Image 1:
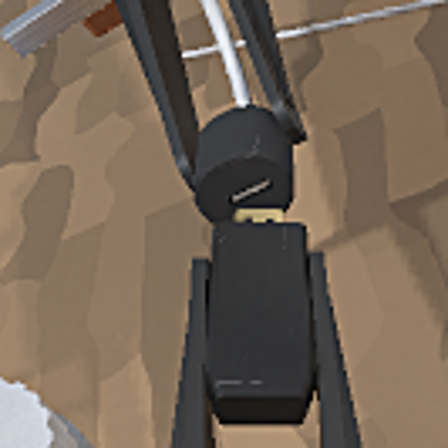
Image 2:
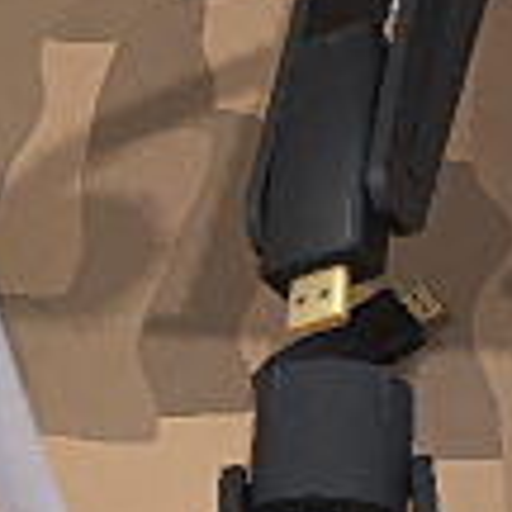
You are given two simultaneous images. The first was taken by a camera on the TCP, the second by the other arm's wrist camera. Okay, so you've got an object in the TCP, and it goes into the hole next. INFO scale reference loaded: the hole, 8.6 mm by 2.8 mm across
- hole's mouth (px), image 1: (250, 193)
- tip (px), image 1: (259, 214)
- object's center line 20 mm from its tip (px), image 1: (259, 290)
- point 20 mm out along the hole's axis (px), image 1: (251, 263)
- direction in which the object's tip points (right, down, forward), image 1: [-0.05, -0.60, 0.80]
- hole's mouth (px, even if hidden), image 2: (328, 391)
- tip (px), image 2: (316, 326)
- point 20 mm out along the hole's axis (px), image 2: (339, 246)
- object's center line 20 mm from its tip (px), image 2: (329, 189)
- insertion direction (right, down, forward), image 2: [-0.04, 0.90, -0.43]
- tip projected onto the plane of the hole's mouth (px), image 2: (311, 389)
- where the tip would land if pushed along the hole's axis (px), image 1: (258, 187)
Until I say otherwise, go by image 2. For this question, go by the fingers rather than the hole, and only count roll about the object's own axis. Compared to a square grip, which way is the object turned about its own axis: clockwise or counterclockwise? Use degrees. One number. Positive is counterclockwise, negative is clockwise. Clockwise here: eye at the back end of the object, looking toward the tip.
-4
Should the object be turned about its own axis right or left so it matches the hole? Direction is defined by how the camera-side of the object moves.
right
